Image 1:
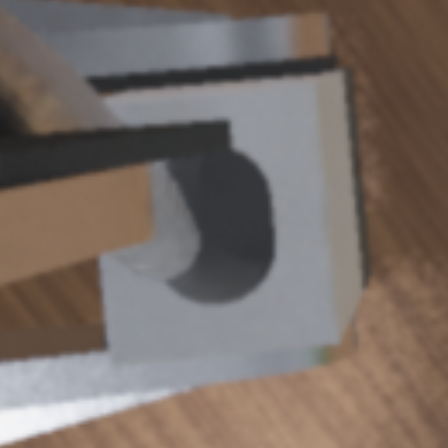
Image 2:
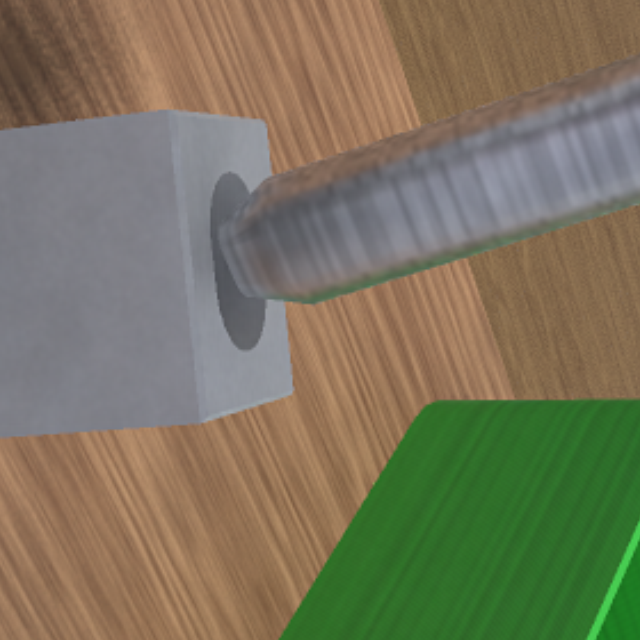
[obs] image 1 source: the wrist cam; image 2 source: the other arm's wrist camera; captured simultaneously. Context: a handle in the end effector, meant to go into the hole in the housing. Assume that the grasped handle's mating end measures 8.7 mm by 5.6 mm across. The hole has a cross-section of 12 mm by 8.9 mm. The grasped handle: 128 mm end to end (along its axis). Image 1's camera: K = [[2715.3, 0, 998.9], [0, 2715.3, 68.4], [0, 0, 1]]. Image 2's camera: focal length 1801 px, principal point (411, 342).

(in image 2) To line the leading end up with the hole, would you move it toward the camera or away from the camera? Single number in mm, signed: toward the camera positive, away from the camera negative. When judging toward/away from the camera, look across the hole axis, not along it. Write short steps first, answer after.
Leading end at (235, 259), hole at (239, 261)
Gap along the axis ≈ 1.3 mm
Pushed straight in, it lands at (216, 260)
Its miss has a component of 22.0 px toward the camera
Scale that way ≈ 5.74 px/mm
Offset = 22.0 / 5.74 = 3.8 mm
=> -3.8
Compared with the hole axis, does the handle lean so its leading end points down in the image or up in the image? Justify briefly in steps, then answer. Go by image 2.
Leading end at (235, 259)
20 mm back along its center line: (527, 165)
If it were straight, that would be at (538, 229)
The difference has a component of 64.8 px up in the image
At about 16.35 px/mm, that's 64.8 / 16.35 = 4.0 mm
Its back end leans asin(4.0 / 20) = 12° that way, so its leading end points down in the image
=> down
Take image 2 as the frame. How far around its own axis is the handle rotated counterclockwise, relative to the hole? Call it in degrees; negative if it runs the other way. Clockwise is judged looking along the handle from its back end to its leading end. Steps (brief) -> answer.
Across its leading end, its midline runs from (219, 222) to (251, 294)
Matched to the hole, that would run from (224, 220) to (247, 297)
So it's rolled about 20° counterclockwise
=> 20
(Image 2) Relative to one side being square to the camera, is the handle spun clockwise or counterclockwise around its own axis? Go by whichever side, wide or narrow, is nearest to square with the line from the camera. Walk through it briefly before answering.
Across its leading end, its midline runs from (219, 222) to (251, 294)
Square to the camera, that would run from (223, 220) to (248, 297)
So it's rolled about 15° counterclockwise
=> counterclockwise
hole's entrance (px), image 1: (212, 224)
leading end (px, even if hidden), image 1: (156, 228)
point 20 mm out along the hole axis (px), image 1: (181, 248)
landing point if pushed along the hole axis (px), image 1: (159, 227)
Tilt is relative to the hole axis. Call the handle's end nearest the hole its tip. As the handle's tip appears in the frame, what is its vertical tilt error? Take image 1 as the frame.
Tip tilted down
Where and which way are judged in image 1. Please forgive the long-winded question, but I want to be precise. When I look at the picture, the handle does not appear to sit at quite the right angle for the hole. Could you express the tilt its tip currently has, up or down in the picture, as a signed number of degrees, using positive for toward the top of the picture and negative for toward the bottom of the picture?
-11°
